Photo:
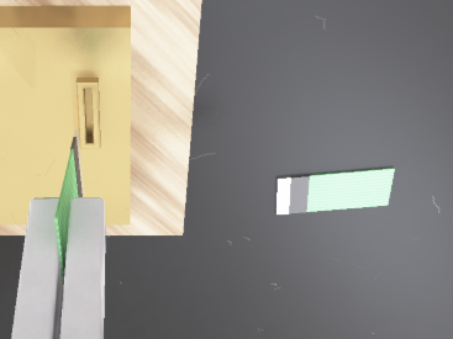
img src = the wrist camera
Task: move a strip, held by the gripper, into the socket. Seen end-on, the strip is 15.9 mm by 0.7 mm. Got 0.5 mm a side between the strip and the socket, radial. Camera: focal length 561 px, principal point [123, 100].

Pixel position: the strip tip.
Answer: [79, 161]

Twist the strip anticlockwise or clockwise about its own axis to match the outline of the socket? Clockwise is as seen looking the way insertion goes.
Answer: Clockwise

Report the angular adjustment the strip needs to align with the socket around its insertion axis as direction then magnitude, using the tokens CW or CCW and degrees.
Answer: CW 4

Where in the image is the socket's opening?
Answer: [88, 117]

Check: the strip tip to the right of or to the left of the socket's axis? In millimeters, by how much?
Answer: 1.0 mm left

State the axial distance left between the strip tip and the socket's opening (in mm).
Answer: 13.7

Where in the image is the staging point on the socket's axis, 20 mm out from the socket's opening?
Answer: [83, 170]

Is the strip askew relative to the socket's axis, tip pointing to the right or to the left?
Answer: Right

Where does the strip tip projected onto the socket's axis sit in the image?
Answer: [85, 152]

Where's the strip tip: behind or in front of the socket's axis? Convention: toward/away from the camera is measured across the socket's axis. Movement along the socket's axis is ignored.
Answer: Behind

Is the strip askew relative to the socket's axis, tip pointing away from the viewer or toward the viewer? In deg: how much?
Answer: 13° away

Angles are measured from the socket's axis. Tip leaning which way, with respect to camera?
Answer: Away from the camera.

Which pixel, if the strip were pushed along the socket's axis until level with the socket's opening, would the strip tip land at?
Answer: [83, 126]

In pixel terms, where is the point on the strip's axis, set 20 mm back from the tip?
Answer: [70, 206]
